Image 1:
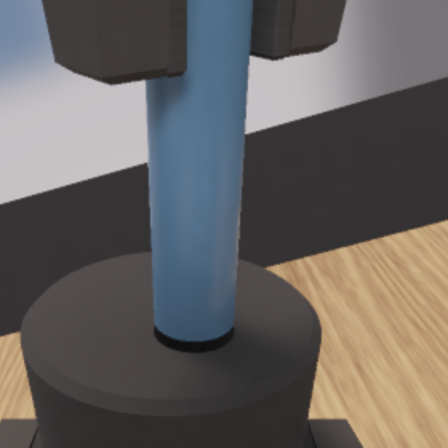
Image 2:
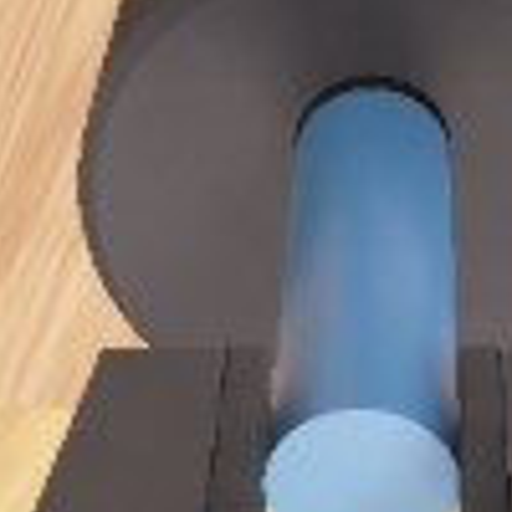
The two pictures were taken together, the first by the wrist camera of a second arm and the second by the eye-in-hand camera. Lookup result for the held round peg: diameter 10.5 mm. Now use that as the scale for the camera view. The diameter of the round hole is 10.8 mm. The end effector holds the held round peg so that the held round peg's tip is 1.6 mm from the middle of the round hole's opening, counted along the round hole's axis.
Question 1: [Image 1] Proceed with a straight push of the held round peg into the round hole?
Yes. It's lined up and straight, so push it straight in.
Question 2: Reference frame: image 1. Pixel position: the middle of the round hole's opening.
[194, 330]
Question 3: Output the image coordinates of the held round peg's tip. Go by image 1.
[194, 319]
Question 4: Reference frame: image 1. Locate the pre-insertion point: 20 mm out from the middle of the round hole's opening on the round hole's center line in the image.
[195, 177]
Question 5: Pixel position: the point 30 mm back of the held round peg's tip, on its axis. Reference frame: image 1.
[196, 58]
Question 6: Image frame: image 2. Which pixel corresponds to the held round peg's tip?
[372, 157]
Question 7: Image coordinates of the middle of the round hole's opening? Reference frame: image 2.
[372, 145]
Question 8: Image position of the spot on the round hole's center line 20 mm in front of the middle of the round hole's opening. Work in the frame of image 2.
[367, 305]
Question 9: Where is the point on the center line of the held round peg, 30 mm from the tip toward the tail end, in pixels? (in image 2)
[364, 421]
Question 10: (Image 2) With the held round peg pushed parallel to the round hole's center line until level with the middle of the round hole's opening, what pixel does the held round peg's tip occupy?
[372, 145]
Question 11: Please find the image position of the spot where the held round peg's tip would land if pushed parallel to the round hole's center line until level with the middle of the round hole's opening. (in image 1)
[194, 330]
